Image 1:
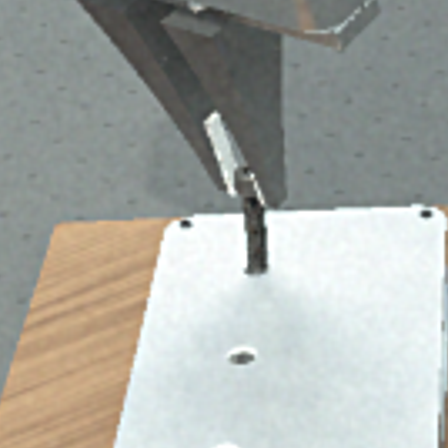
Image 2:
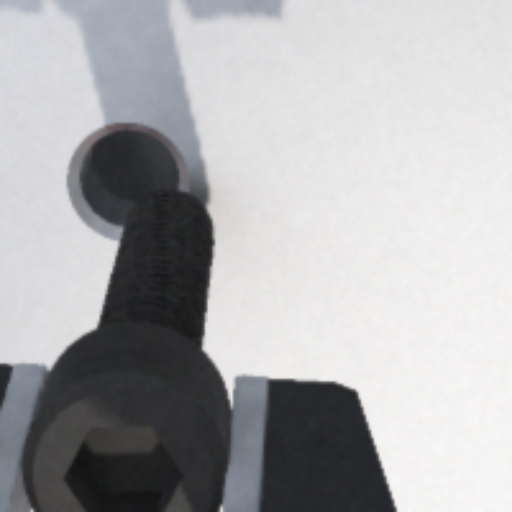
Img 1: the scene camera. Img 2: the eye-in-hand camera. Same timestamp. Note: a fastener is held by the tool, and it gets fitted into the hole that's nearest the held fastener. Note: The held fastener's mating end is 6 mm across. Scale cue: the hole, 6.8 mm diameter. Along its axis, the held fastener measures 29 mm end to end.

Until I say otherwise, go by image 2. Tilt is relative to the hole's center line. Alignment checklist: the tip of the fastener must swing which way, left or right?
right
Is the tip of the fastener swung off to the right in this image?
No.
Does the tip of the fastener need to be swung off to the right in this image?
Yes.
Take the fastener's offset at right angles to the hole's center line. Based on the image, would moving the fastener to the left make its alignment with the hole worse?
No
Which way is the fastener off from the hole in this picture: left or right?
right
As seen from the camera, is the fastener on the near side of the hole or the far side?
far
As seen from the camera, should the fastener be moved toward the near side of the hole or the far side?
near
